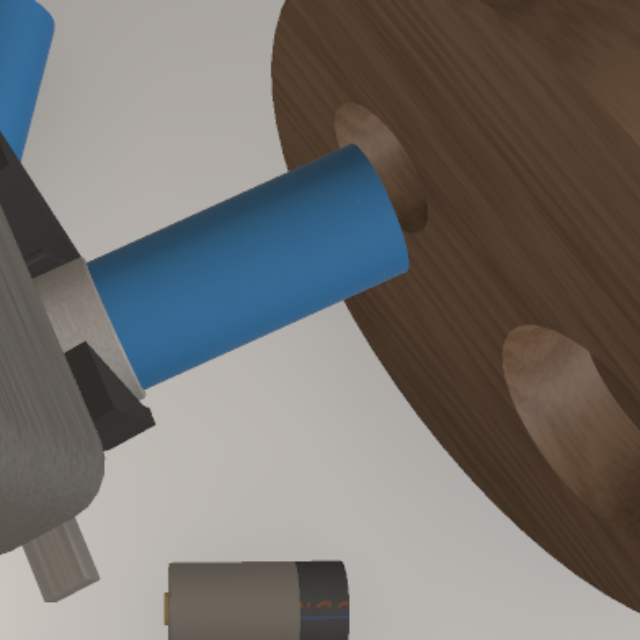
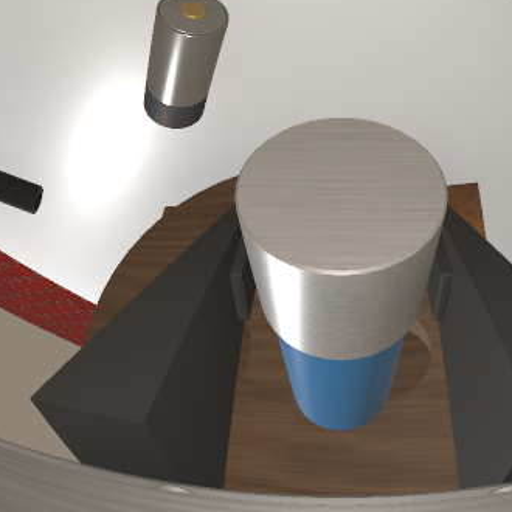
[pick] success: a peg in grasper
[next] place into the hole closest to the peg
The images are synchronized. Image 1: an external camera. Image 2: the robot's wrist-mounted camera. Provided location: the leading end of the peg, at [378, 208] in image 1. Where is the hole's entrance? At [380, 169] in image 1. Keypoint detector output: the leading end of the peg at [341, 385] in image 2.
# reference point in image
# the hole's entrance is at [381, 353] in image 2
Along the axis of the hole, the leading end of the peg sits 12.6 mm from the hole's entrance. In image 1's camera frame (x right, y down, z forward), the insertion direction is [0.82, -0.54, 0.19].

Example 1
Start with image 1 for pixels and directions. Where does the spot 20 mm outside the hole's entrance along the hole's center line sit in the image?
[314, 211]
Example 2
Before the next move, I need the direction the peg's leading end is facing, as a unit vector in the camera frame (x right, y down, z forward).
[0.91, -0.41, 0.01]
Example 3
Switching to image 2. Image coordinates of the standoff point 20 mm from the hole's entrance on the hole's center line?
[373, 338]
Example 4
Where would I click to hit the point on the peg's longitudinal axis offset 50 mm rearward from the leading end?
[341, 320]
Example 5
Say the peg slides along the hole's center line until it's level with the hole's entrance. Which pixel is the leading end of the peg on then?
[348, 392]
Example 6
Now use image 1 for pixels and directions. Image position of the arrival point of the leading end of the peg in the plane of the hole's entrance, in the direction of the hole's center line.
[421, 180]
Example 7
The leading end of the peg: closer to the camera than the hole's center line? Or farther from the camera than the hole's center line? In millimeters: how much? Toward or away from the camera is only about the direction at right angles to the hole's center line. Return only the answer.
closer, 17 mm
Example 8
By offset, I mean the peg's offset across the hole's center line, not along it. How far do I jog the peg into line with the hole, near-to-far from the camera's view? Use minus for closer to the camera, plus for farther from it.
+17 mm
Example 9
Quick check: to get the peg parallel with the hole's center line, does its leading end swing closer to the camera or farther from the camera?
farther
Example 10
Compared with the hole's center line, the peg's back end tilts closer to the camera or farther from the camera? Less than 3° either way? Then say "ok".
farther
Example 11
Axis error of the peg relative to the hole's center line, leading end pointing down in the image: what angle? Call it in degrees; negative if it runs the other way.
9
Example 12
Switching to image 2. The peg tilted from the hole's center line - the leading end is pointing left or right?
left
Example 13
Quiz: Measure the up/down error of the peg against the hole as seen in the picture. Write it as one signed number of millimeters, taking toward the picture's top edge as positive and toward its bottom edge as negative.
-14 mm
